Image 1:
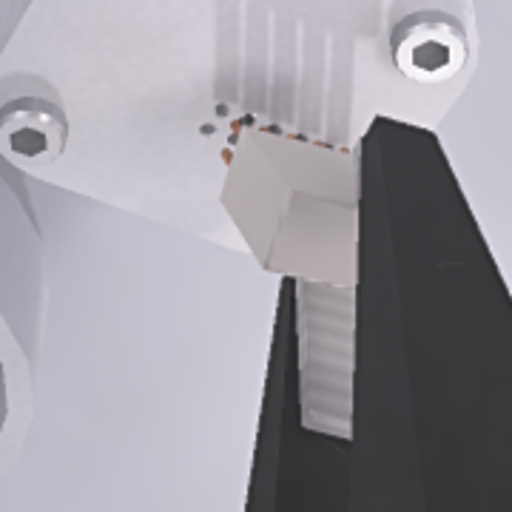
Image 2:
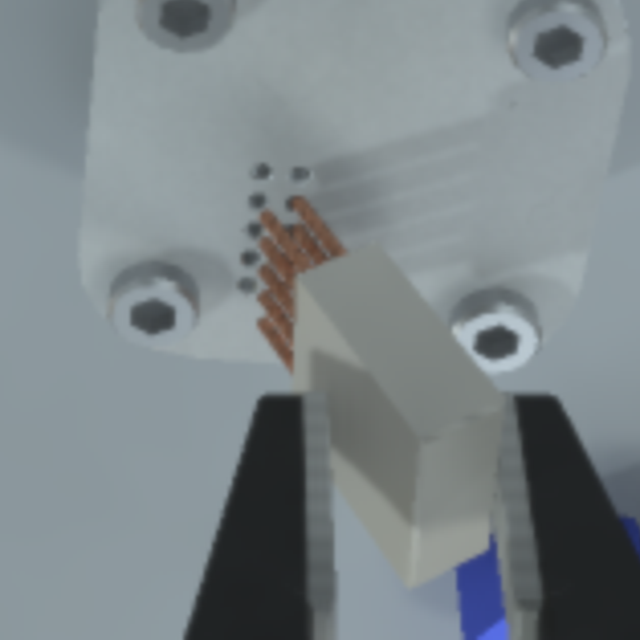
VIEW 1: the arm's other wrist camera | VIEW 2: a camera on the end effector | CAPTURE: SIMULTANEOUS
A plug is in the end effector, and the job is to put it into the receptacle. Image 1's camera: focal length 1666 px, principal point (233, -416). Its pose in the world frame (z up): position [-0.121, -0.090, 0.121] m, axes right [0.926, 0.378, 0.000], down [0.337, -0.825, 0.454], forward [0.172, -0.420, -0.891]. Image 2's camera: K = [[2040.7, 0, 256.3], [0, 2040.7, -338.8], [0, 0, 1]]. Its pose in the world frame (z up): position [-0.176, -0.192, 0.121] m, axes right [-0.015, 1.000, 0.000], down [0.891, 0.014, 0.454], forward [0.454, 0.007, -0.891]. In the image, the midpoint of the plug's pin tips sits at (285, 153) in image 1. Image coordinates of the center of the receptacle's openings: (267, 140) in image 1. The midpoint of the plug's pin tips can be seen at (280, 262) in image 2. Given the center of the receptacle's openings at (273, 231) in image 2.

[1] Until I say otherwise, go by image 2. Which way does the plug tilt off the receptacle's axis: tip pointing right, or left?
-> Left

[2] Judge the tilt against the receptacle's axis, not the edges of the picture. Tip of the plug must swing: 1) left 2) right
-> 2

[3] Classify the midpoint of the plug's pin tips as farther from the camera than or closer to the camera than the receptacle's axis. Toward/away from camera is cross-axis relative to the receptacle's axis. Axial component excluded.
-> Farther

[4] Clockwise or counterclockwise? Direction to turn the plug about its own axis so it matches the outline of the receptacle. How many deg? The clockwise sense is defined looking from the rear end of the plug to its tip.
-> 6° clockwise

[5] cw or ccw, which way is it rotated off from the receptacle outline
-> ccw

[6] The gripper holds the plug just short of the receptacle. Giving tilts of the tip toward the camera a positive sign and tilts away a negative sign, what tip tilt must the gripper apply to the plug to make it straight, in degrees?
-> -4°

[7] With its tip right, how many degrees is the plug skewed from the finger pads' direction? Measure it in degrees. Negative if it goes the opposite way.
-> -30

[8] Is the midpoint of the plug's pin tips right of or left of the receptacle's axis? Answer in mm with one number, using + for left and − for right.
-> -0.4
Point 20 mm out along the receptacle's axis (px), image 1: (271, 338)
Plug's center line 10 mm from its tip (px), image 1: (318, 195)
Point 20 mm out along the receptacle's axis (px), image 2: (275, 467)
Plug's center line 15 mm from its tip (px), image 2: (400, 421)
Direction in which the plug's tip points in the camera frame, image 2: [-0.49, -0.44, 0.75]
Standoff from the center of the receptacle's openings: 1.3 mm
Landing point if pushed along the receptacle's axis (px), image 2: (279, 248)
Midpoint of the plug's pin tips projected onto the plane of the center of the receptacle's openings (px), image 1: (285, 141)
